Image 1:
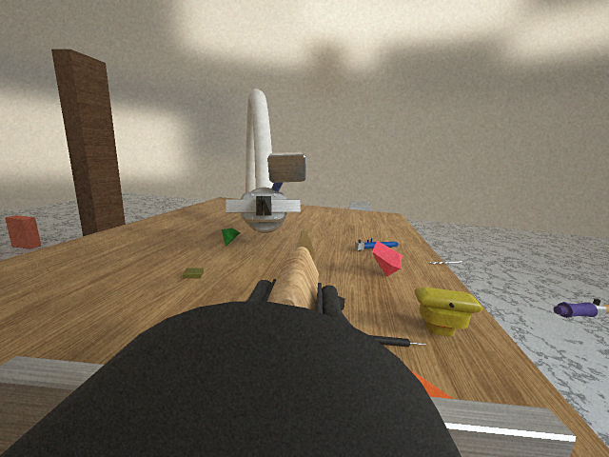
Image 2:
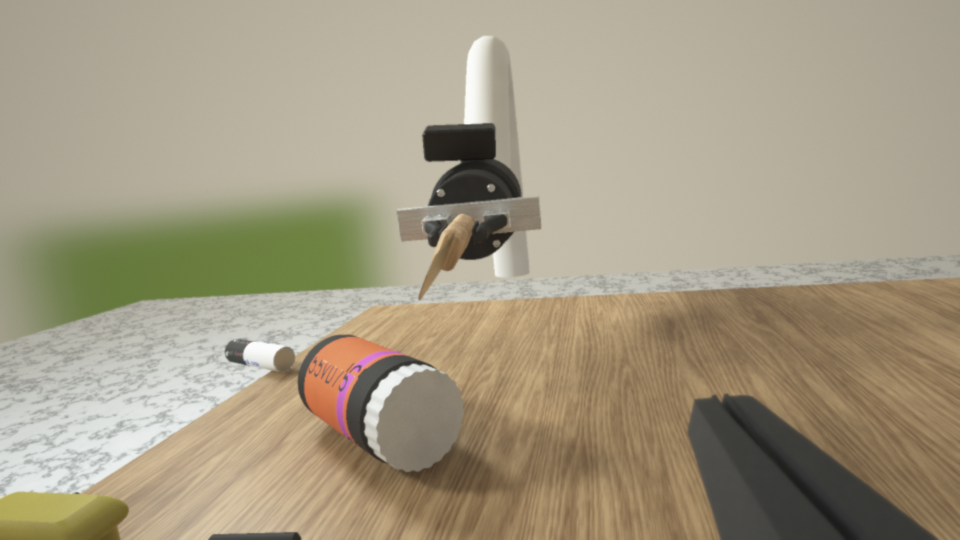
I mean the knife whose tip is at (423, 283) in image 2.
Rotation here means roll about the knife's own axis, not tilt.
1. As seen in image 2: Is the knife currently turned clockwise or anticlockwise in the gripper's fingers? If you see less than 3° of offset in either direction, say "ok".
Clockwise
